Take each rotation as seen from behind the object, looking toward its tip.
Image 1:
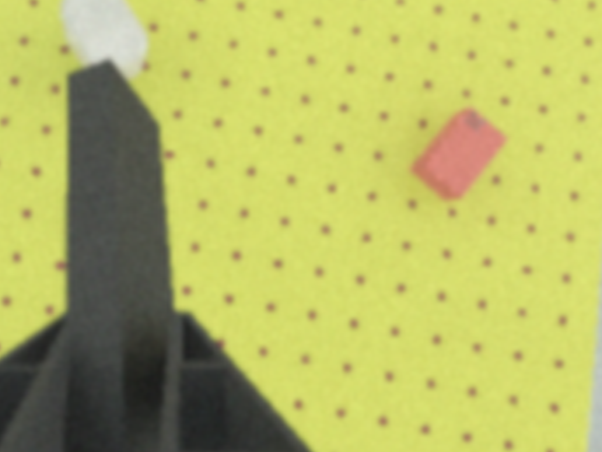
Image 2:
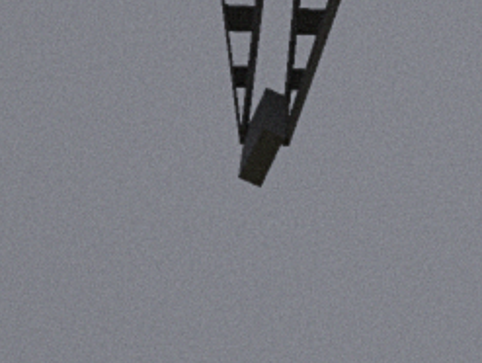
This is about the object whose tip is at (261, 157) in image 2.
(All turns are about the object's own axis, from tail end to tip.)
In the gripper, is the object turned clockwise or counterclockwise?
Counterclockwise

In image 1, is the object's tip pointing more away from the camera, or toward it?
Away

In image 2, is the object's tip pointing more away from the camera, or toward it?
Toward
